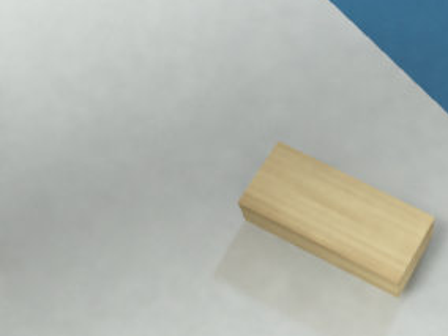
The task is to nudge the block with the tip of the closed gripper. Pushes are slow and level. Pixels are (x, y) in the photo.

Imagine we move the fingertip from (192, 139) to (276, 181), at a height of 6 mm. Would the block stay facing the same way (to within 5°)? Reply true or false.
true
